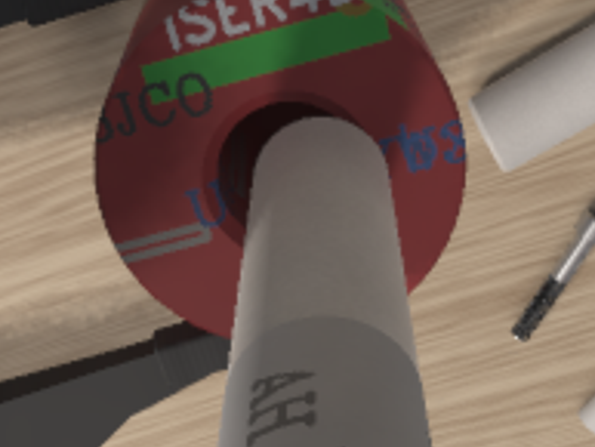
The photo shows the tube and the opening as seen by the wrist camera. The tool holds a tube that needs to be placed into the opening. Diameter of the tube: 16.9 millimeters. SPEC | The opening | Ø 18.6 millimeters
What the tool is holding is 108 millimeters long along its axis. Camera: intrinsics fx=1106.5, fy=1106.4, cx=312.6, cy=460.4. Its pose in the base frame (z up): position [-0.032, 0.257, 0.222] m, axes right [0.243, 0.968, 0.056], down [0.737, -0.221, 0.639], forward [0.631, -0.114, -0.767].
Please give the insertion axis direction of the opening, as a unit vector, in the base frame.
[0.10, -0.01, -0.99]
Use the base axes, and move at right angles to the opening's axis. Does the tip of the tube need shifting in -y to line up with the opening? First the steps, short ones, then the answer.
Move right ≈ -3.8 mm, along [0.15, 0.99, 0.00]
Move away from the camera ≈ -0.4 mm, along [0.98, -0.15, 0.10]
y: -3.8 × 0.99 + -0.4 × -0.15 = -3.7 mm
Answer: Yes
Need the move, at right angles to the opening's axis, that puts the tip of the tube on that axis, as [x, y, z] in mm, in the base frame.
[-0.9, -3.7, 0.0]
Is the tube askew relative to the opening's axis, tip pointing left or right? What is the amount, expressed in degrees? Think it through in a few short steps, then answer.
Tip at (321, 182)
50 mm back along its center line: (323, 383)
If it were straight, that would be at (349, 381)
The difference has a component of 25.8 px left
At about 11.43 px/mm, that's 25.8 / 11.43 = 2.3 mm
Its back end leans asin(2.3 / 50) = 3° that way, so its tip points right
Answer: Right, 3°
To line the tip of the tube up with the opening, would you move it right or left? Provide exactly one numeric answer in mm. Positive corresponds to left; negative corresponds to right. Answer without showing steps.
+3.8
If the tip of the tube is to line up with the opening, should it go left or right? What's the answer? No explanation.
Left
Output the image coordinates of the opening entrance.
(290, 179)
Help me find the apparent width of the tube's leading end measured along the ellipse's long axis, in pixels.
121 px
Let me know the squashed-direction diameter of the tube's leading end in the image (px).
117 px
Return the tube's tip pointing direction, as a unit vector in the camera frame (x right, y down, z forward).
[0.00, -0.56, 0.83]
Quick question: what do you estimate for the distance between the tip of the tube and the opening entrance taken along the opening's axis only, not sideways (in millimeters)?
1.2 mm
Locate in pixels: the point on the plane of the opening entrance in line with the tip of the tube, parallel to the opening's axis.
(320, 178)
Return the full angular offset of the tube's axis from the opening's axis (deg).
3°
